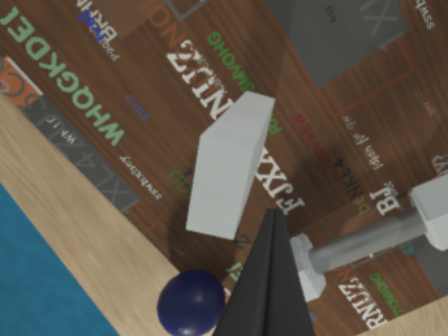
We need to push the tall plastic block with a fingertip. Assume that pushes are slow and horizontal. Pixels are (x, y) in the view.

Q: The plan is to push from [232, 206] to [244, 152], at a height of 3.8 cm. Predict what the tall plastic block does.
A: It slides along with almost no turn.
